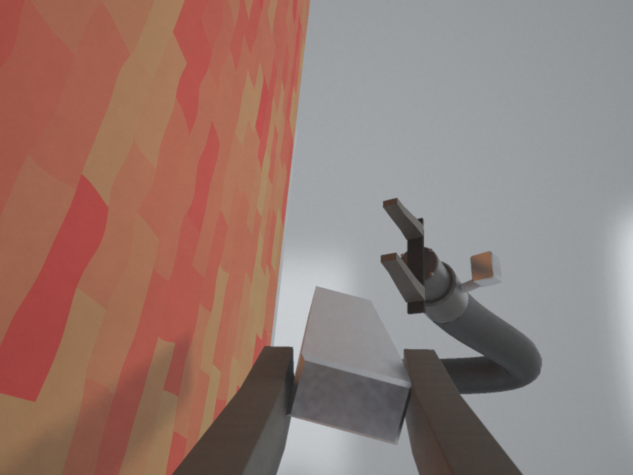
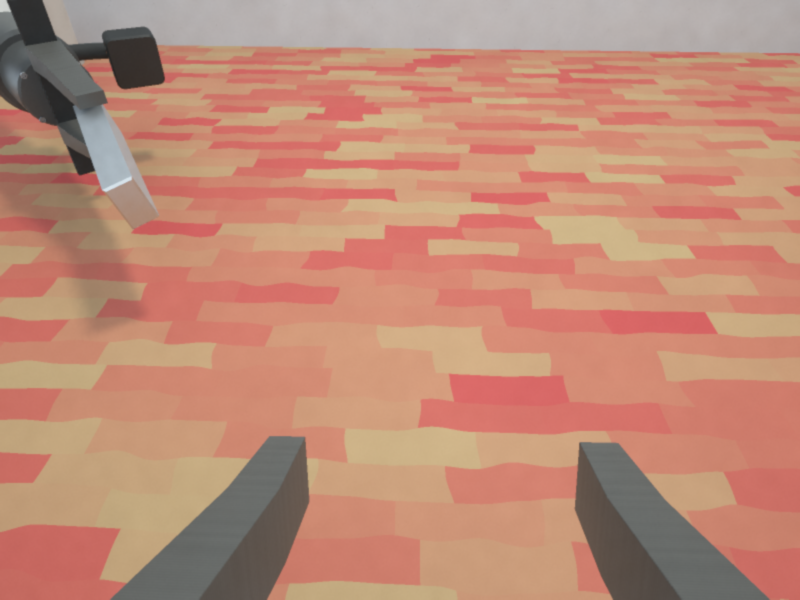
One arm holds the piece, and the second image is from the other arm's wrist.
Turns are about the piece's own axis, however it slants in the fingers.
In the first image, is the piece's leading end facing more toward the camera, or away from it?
away
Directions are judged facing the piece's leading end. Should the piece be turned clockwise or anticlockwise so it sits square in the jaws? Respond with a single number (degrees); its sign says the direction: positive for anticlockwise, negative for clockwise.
-15
